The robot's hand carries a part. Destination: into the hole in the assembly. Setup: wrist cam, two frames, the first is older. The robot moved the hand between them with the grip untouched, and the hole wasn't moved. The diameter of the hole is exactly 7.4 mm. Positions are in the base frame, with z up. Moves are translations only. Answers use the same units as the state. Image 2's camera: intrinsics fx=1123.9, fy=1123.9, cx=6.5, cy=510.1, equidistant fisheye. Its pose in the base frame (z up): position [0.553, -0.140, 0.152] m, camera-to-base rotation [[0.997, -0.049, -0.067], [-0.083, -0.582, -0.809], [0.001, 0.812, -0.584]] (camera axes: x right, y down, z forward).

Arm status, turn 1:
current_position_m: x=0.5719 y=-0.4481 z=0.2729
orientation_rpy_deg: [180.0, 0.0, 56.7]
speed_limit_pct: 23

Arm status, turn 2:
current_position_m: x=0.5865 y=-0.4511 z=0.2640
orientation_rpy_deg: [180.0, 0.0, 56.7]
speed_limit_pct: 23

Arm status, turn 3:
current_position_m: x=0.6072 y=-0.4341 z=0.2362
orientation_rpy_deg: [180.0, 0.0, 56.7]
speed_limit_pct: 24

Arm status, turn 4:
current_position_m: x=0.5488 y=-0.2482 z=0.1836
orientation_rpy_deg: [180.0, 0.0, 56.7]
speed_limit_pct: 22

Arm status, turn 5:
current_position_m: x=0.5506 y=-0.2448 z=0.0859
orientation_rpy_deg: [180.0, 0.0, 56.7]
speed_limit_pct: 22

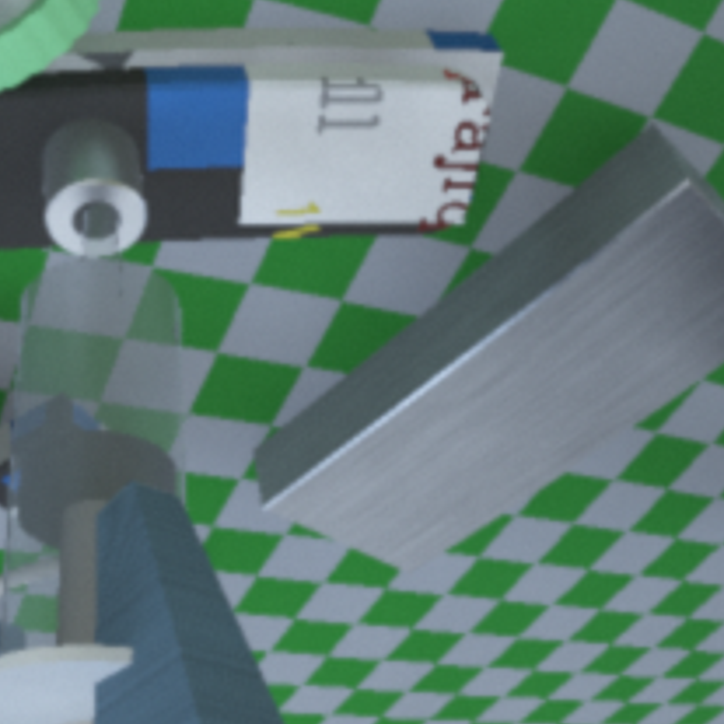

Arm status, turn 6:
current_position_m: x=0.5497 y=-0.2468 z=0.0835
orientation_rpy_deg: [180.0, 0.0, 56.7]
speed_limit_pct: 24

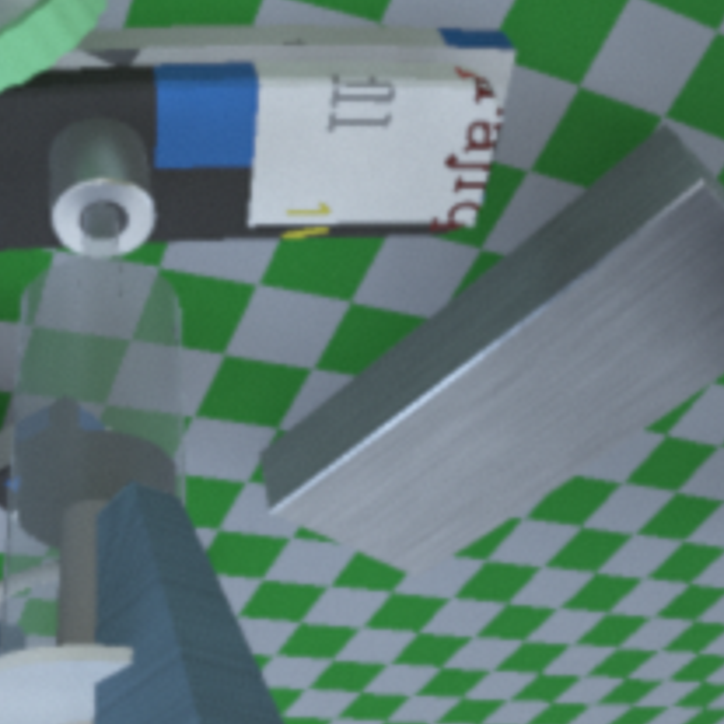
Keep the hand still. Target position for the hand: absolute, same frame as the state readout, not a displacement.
x=0.5497 y=-0.2468 z=0.0835
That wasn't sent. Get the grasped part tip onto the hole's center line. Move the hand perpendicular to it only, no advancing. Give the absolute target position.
x=0.5501 y=-0.2483 z=0.0835
